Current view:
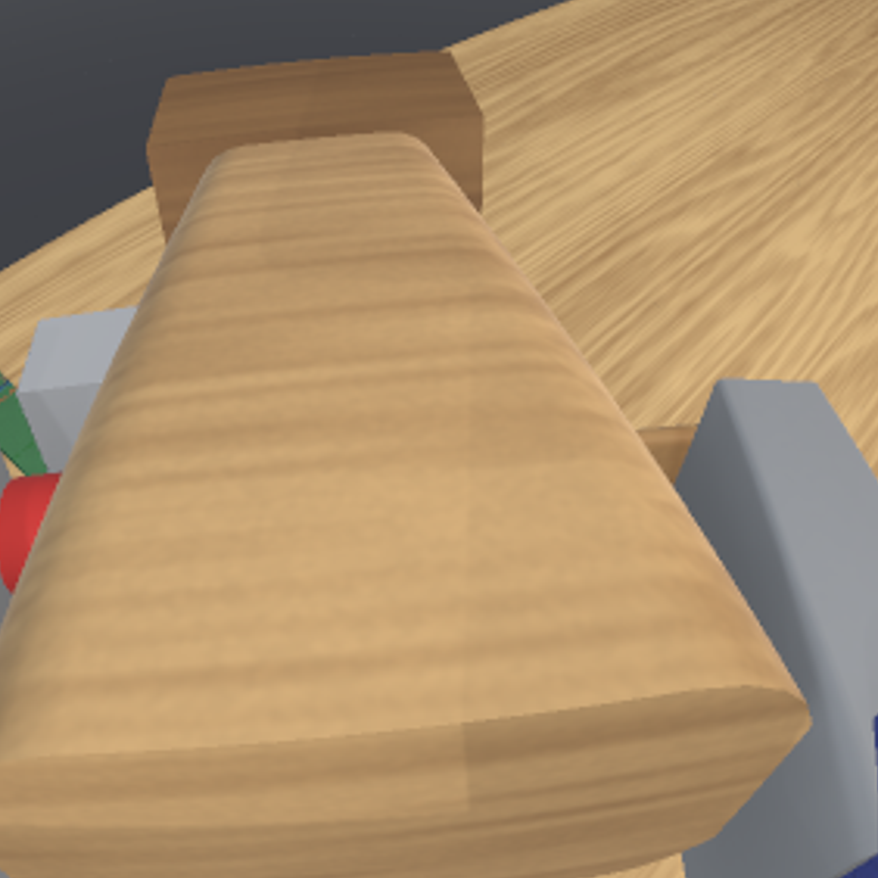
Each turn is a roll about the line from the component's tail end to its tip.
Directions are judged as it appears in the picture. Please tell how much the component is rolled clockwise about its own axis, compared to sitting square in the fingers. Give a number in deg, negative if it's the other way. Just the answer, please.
-4

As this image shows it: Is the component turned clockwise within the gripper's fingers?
No

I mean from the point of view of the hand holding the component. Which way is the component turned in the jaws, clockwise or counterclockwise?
Counterclockwise

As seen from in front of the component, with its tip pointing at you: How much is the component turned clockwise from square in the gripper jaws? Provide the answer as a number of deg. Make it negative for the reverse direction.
4
